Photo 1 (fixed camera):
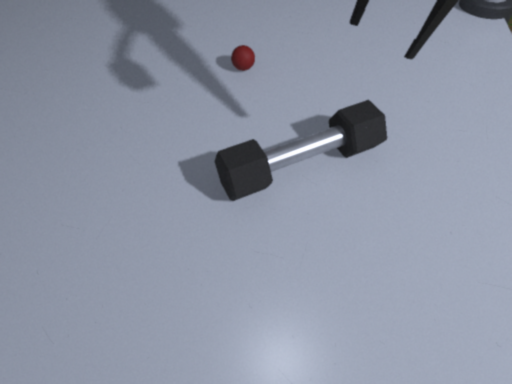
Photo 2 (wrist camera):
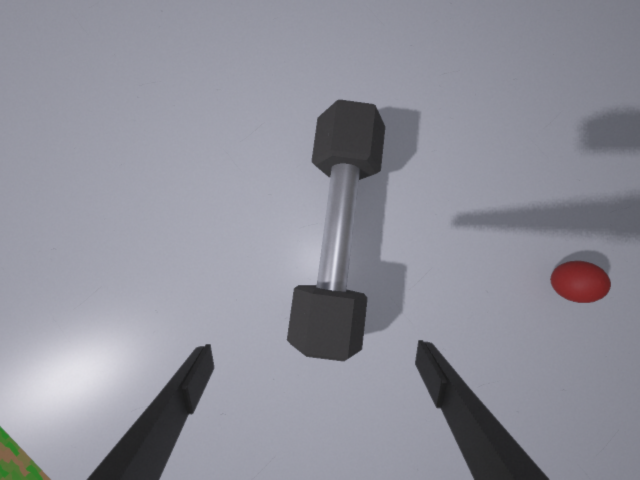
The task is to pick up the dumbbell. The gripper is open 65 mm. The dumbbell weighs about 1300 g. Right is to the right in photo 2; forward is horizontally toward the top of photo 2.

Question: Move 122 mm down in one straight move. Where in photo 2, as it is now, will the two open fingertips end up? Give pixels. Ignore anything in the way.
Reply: (274, 303) and (355, 301)

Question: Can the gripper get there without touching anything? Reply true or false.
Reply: false

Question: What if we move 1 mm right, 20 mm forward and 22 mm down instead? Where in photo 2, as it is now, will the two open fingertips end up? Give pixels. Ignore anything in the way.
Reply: (239, 287) and (396, 285)
